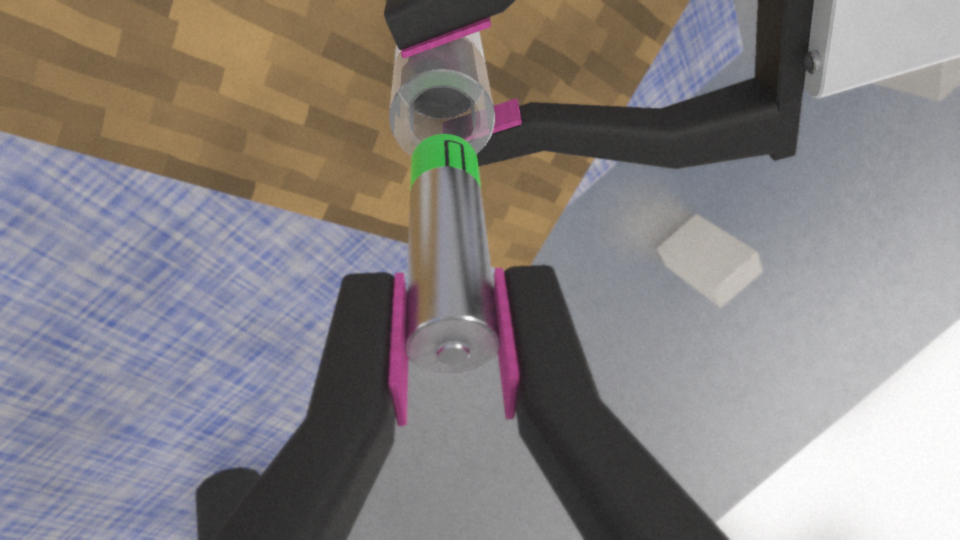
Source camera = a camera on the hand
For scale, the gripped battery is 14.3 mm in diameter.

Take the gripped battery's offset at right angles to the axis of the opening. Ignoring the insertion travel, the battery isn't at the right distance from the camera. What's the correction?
Bring it closer to the camera.
